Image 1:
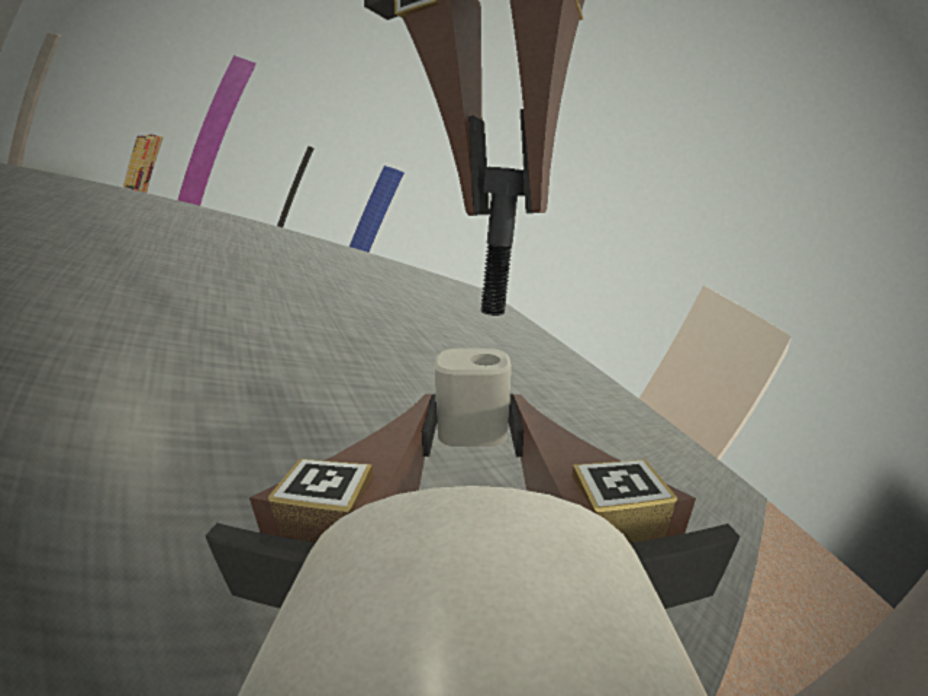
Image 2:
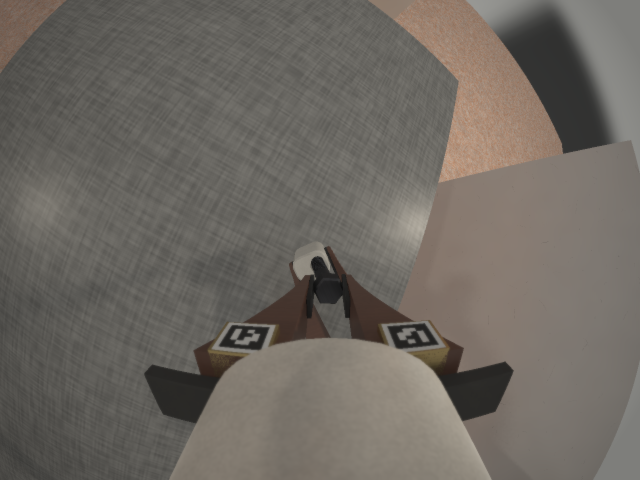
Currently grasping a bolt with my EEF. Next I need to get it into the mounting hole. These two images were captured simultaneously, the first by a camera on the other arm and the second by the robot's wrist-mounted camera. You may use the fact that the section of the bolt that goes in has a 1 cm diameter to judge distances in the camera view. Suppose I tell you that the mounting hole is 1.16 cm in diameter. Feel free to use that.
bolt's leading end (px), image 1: (492, 311)
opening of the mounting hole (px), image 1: (485, 359)
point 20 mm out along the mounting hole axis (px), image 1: (486, 309)
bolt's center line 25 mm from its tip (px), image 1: (499, 248)
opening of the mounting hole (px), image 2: (317, 265)
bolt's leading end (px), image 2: (317, 262)
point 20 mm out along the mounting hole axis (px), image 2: (318, 273)
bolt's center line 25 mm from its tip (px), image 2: (322, 273)
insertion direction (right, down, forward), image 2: [-0.07, -0.19, 0.98]
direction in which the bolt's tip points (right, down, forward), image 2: [-0.16, -0.20, 0.97]
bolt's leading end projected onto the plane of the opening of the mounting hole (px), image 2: (316, 256)
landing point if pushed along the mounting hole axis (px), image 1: (491, 351)
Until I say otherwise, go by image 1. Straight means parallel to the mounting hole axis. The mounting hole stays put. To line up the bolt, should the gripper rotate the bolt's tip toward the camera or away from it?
Rotate the tip 2° toward the camera.
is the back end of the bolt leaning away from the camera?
no
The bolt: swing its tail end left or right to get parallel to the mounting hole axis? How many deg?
left, 5°
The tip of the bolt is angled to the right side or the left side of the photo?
It is angled to the left side.
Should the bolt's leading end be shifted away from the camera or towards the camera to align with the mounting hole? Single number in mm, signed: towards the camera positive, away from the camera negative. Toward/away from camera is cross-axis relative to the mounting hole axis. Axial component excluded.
7.9
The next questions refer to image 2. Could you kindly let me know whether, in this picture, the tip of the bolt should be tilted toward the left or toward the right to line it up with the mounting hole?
The tip should be tilted toward the right.
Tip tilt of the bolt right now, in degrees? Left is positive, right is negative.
+5°
